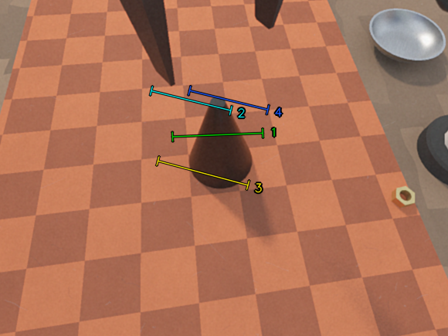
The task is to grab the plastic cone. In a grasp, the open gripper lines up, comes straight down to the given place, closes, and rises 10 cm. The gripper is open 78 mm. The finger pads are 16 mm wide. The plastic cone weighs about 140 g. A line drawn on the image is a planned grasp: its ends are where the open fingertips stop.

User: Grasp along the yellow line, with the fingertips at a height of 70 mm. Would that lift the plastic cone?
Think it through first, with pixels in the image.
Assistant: Open fingertips: [157, 160] and [247, 185]
Way in: clear.
Between the pads: nothing. They close 30 mm to the side of it.
Answer: No
